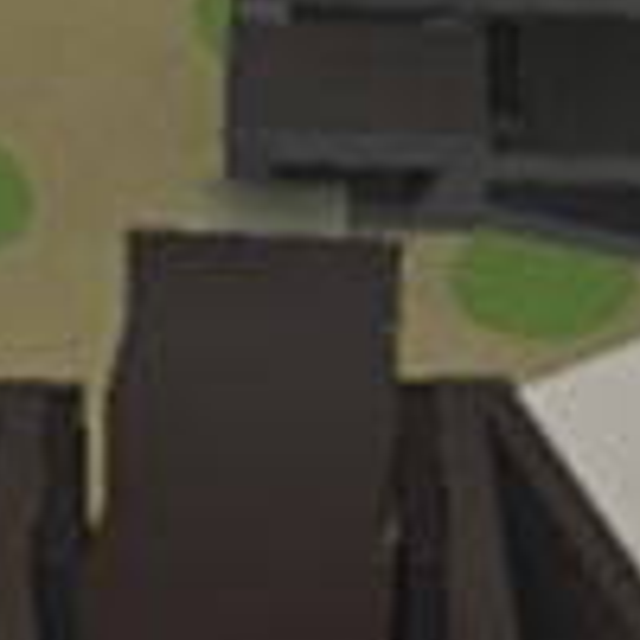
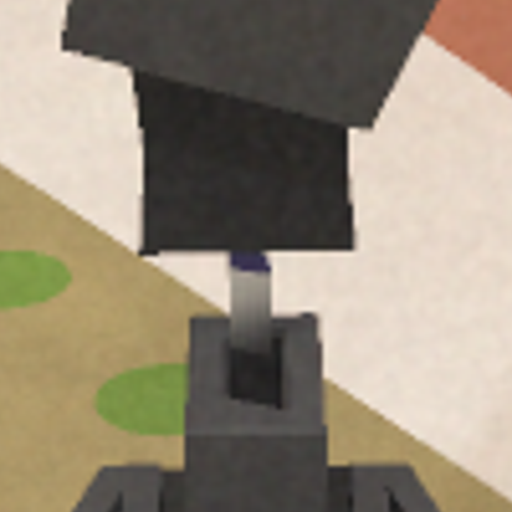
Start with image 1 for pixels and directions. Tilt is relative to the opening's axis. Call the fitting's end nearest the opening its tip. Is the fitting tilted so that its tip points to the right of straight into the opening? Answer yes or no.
yes

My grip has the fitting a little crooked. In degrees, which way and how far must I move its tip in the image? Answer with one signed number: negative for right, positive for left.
2.2°

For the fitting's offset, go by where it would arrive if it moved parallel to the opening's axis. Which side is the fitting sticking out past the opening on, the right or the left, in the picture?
left

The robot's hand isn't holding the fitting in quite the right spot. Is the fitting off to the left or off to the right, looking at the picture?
It's off to the left.
